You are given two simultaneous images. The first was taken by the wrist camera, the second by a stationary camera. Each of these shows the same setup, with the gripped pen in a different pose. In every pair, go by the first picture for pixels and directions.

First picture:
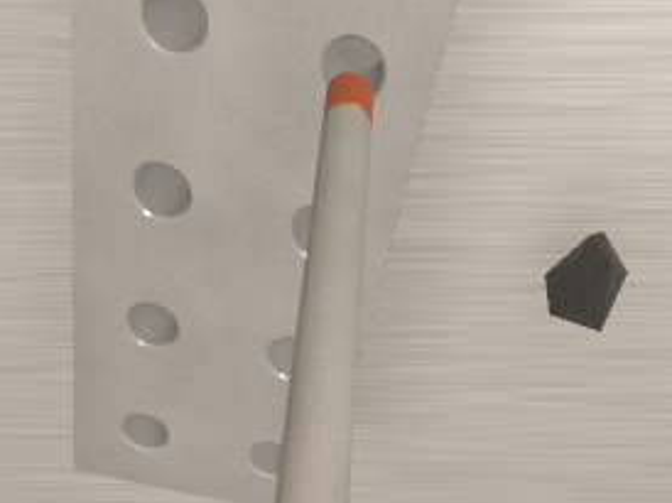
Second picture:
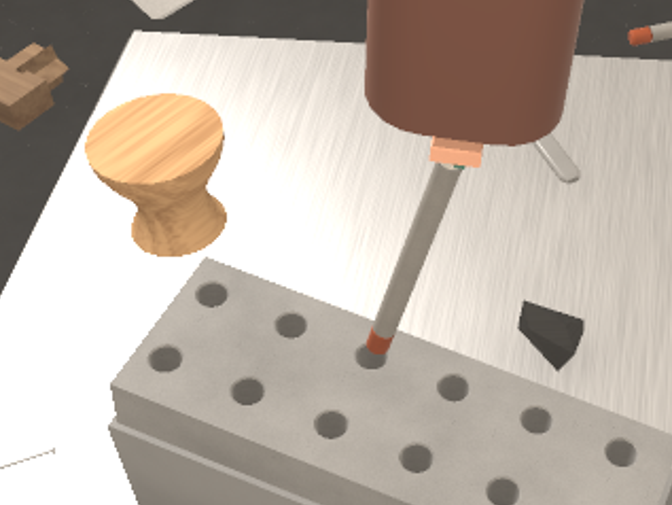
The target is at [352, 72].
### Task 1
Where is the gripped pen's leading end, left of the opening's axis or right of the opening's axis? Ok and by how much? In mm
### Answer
1 mm right

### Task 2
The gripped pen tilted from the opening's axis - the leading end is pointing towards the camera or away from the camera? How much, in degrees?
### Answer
10° towards

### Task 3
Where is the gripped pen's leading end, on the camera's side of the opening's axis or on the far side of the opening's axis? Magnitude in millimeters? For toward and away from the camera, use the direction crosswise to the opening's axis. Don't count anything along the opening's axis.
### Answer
2 mm to the far side

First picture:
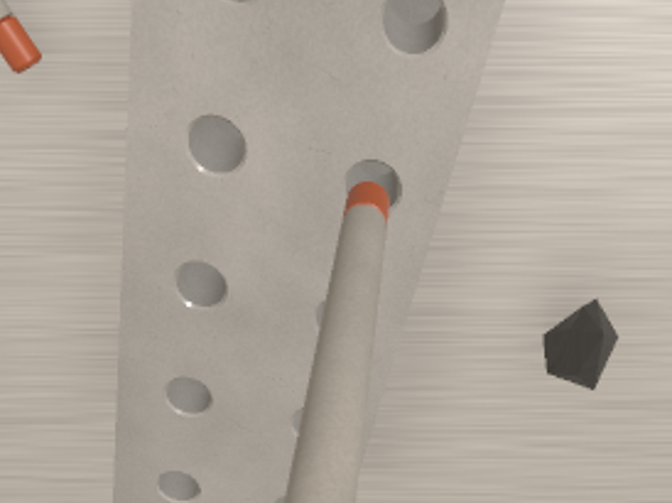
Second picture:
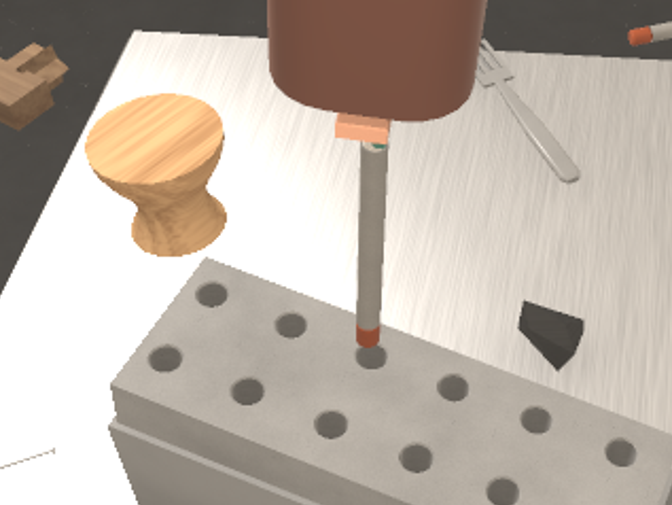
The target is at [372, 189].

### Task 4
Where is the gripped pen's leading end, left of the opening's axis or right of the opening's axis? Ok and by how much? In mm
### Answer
0 mm

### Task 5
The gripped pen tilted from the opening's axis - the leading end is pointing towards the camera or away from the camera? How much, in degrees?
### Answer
0°

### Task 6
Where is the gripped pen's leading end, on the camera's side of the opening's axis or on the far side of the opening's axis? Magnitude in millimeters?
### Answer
2 mm to the camera's side

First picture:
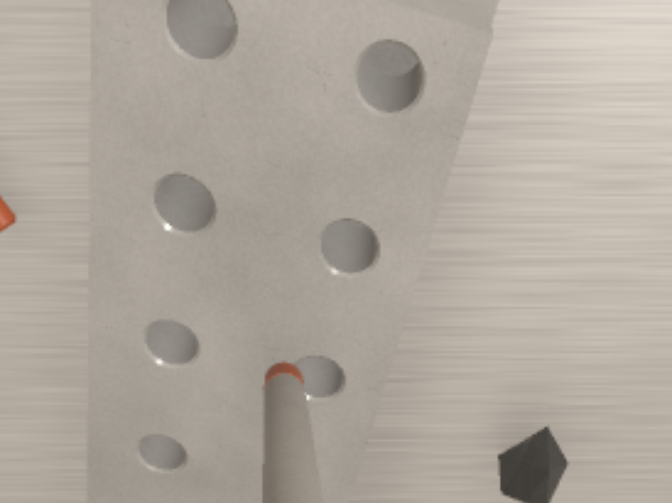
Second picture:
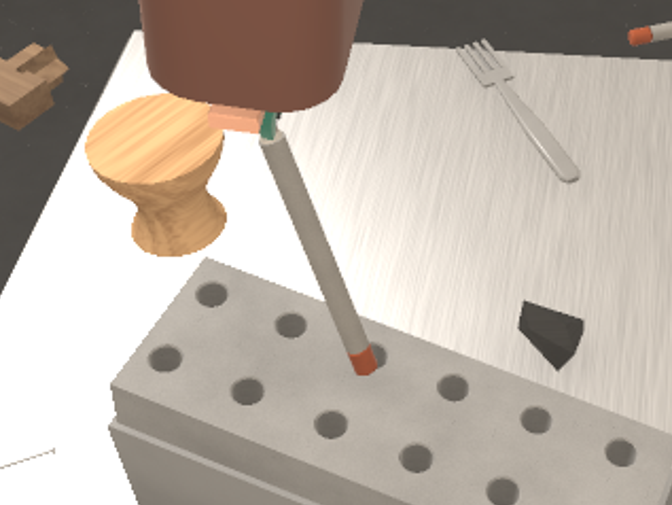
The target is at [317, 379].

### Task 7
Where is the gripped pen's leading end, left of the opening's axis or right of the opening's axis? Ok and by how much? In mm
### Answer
8 mm left

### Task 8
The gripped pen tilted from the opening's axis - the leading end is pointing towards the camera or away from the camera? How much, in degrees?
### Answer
23° away

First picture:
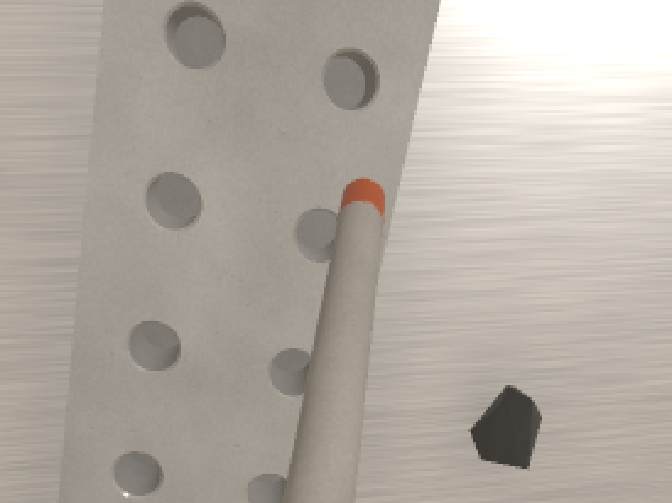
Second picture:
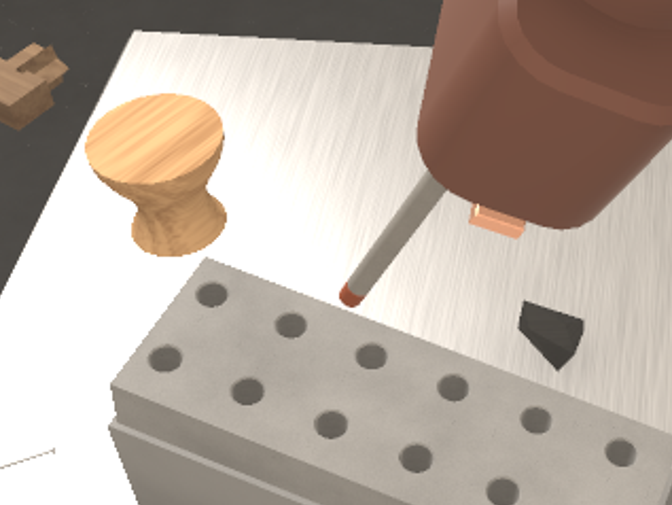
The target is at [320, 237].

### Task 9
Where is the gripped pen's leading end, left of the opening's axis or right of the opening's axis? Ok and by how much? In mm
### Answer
8 mm right

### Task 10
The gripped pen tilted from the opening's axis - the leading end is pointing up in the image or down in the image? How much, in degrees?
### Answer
18° up

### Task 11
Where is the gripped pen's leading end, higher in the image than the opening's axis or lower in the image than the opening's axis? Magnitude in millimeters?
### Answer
11 mm higher

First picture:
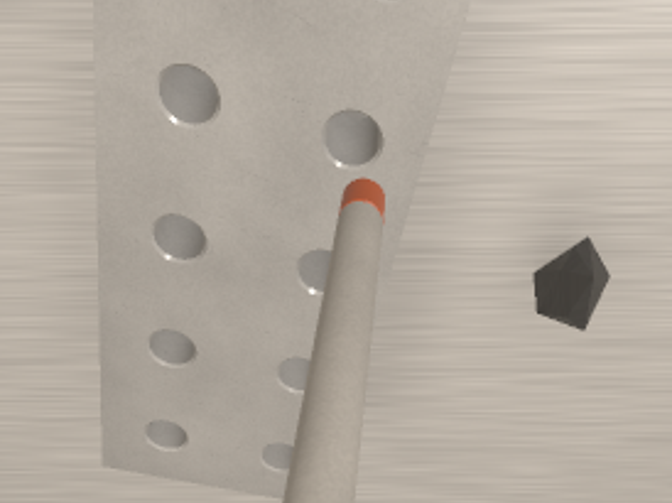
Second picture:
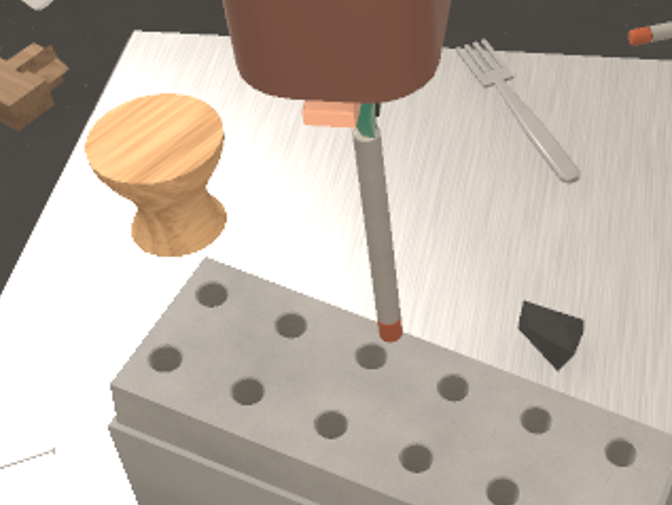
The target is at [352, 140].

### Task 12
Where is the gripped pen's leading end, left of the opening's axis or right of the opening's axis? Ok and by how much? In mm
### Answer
4 mm right

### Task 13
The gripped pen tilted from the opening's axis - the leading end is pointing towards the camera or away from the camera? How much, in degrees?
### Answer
7° away

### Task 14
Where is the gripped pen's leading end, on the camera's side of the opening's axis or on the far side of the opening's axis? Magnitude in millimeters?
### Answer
6 mm to the far side

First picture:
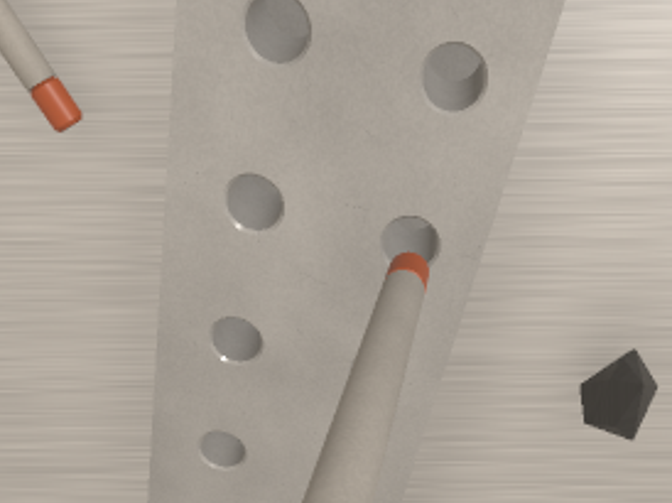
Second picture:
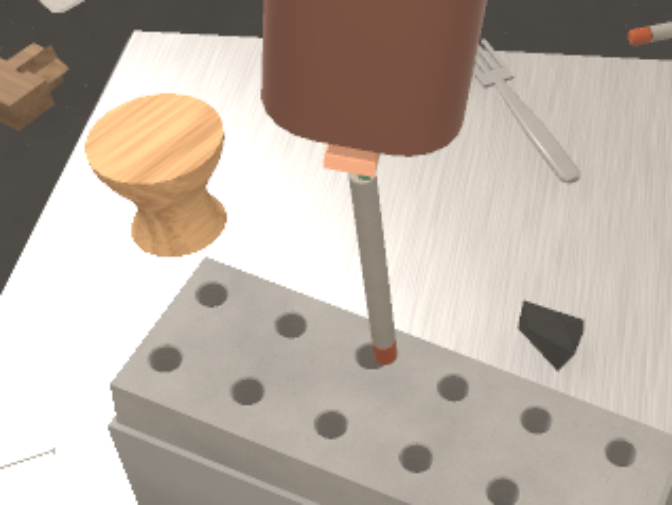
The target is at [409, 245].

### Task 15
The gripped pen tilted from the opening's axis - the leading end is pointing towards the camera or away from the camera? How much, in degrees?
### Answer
5° away

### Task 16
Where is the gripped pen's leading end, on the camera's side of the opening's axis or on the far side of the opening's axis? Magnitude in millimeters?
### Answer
5 mm to the far side
